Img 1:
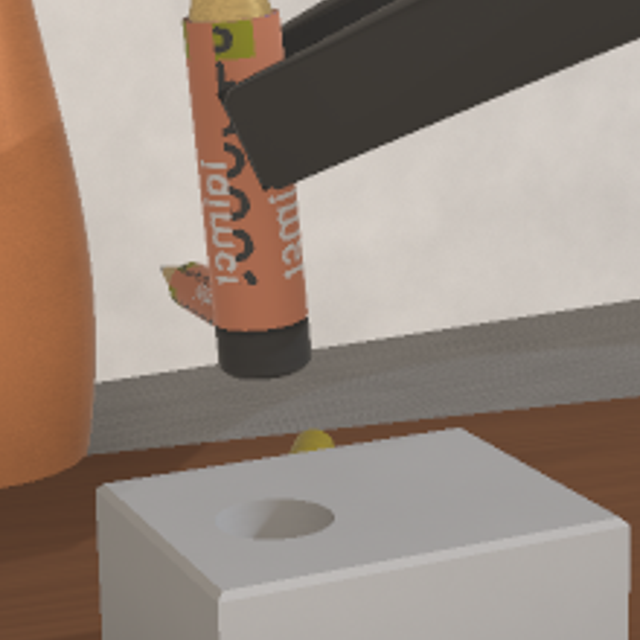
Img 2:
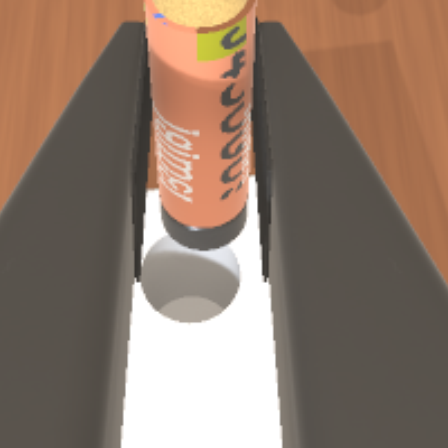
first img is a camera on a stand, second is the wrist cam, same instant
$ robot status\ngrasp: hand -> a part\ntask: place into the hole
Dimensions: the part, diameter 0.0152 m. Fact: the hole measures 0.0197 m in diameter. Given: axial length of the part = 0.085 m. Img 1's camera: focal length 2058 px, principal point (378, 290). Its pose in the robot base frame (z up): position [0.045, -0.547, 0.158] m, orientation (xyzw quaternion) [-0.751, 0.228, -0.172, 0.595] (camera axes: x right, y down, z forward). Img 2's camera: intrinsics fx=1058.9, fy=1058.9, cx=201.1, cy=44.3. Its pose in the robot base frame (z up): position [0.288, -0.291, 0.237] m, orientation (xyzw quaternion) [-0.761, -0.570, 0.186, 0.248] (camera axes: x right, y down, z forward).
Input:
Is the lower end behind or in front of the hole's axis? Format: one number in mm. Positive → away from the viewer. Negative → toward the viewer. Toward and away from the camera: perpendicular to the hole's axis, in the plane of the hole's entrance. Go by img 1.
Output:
2.5

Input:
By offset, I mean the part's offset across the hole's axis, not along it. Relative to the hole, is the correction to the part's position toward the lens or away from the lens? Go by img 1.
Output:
Toward the lens

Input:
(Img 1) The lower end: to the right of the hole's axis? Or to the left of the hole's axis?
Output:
left

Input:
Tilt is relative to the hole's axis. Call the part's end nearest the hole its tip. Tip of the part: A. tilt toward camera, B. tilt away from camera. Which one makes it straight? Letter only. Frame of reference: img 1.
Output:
A

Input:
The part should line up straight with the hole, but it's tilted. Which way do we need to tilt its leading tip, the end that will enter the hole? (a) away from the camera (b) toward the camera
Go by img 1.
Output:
b
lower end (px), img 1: (266, 367)
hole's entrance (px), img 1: (274, 518)
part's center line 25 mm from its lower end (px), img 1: (251, 218)
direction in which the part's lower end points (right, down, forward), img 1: [0.08, 0.96, 0.26]
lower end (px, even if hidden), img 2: (204, 215)
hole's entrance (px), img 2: (190, 274)
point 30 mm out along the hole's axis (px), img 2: (188, 202)
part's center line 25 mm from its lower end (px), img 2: (202, 132)
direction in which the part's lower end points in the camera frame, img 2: [0.01, 0.65, 0.76]
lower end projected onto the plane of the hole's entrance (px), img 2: (203, 274)
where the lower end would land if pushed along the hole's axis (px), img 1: (270, 513)
